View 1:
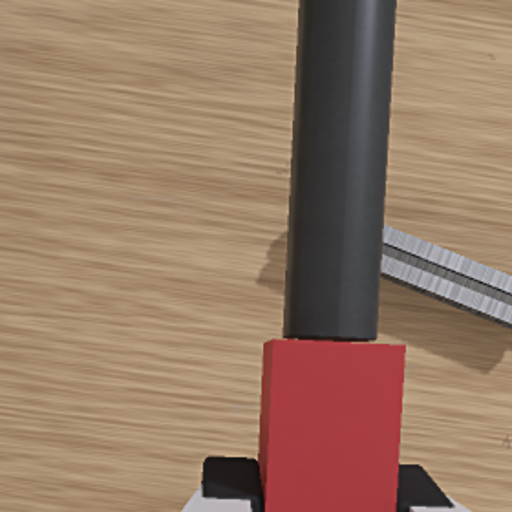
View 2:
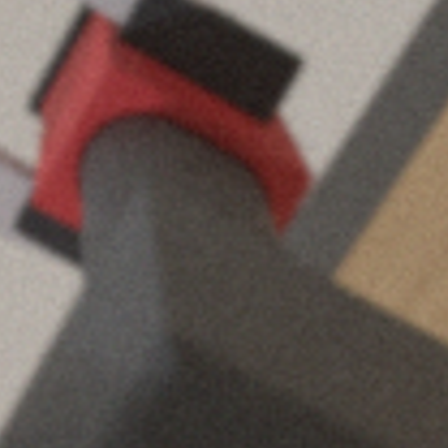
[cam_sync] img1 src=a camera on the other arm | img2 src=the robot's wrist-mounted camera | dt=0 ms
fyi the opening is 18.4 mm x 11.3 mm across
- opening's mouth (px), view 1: [327, 344]
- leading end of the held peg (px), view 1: [328, 338]
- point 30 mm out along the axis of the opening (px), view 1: [340, 97]
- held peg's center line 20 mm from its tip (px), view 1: [336, 175]
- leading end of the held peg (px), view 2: [173, 193]
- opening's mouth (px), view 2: [173, 191]
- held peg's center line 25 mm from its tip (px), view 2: [186, 258]
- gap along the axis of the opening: 0.6 mm
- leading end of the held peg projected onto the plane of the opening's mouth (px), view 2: [173, 191]
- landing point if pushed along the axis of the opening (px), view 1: [327, 344]
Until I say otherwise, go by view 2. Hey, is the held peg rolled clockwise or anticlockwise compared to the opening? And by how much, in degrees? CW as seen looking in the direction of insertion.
0°
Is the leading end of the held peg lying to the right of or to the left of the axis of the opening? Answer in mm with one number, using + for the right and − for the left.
-0.1
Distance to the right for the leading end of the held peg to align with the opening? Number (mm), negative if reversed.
0.1
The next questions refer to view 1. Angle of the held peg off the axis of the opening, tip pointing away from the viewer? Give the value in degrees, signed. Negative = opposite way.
0
